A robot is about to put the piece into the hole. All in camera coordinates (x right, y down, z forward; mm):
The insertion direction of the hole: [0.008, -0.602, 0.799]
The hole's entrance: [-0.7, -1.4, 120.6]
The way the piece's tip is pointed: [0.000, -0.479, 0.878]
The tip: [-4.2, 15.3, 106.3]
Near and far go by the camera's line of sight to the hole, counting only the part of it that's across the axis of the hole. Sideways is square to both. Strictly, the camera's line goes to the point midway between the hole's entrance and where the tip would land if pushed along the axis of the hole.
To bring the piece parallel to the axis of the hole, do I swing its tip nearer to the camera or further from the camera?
Nearer
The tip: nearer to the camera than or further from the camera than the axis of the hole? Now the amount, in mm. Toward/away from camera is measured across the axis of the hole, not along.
Further, 4.9 mm
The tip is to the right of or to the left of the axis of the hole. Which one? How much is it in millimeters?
Left, 3.0 mm
